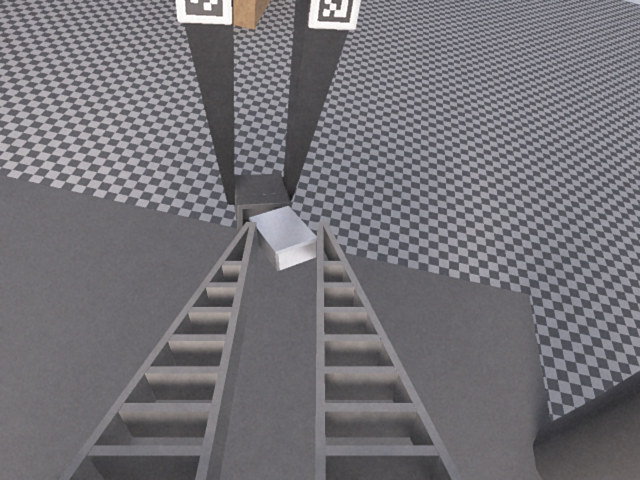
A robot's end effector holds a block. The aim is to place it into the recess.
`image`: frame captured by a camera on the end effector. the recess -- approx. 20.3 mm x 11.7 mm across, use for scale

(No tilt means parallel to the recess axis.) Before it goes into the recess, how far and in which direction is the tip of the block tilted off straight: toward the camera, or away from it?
4.6° away from the camera

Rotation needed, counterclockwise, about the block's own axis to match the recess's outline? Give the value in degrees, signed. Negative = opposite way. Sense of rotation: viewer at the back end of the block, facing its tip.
-4.7

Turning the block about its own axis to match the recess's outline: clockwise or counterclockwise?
Clockwise

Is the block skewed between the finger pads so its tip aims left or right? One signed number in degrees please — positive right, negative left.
-29.2

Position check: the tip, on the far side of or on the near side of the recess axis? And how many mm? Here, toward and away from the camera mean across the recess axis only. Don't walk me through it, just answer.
Near side, 7.3 mm

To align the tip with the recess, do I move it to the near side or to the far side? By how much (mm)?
Far side, 7.3 mm

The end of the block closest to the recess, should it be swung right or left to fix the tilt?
It should be swung right.

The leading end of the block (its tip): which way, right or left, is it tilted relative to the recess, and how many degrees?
Left, 16.1°

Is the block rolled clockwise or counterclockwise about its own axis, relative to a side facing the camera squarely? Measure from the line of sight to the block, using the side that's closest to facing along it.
Clockwise
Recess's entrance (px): [264, 217]
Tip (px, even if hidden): [269, 219]
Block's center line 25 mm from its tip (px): [294, 250]
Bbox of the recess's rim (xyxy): [242, 206, 286, 228]
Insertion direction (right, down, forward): [-0.23, -0.68, 0.70]
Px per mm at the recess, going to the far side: 1.6
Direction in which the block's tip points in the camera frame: [-0.49, -0.53, 0.69]
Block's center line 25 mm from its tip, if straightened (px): [278, 259]
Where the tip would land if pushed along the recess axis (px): [265, 204]
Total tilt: 16.8°
